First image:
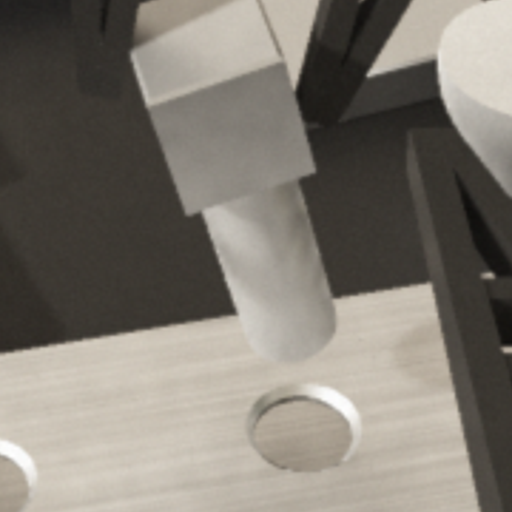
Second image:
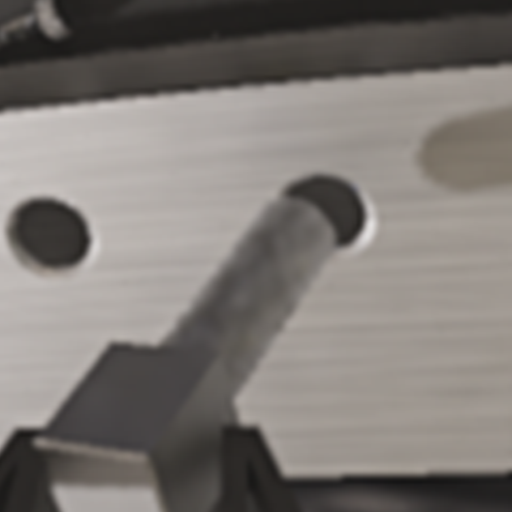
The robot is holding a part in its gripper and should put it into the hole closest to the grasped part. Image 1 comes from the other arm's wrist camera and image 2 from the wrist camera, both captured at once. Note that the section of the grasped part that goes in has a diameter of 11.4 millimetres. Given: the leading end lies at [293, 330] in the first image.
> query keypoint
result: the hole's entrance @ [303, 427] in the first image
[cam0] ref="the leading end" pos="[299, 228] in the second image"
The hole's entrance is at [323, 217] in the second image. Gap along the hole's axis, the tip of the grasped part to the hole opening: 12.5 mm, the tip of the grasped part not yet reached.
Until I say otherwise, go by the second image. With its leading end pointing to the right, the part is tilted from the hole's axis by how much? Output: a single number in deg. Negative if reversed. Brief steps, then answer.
Leading end at [299, 228]
50 mm back along its center line: [121, 477]
If it were straight, that would be at [217, 455]
The difference has a component of 85.6 px to the left
At about 9.23 px/mm, that's 85.6 / 9.23 = 9.3 mm
Its rear end leans asin(9.3 / 50) = 11° that way, so its leading end points to the right
So: 11
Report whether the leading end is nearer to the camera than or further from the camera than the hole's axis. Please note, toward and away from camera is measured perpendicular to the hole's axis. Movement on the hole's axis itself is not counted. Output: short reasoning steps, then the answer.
The second image: leading end at [299, 228], hole at [323, 217]
The first image: leading end at [293, 330], hole at [303, 427]
Let g be the gap along the axis, d the offset away from the second image's camera, and s the offset to the right in the second image
s ≈ -2.6 mm
In the second image it looks 2.3 mm out along the axis: 0.5 g + 0.87 d + 0.01 s = 2.3
In the first image it looks 11.8 mm out along the axis: 0.65 g - 0.76 d - 0.11 s = 11.8
Solving: g = 12.5 mm, d = -4.5 mm
So: Nearer
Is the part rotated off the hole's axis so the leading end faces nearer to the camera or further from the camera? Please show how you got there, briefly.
Leading end at [299, 228]
50 mm back along its center line: [121, 477]
If it were straight, that would be at [217, 455]
The difference has a component of 62.6 px further from the camera
At about 7.03 px/mm, that's 62.6 / 7.03 = 8.9 mm
Its rear end leans asin(8.9 / 50) = 10° that way, so its leading end points nearer to the camera
So: Nearer
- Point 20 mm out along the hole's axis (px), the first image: [310, 317]
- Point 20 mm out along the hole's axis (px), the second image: [299, 290]
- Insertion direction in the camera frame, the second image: [0.23, -0.60, 0.77]
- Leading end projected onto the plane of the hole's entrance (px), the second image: [314, 185]
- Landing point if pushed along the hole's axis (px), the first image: [289, 397]
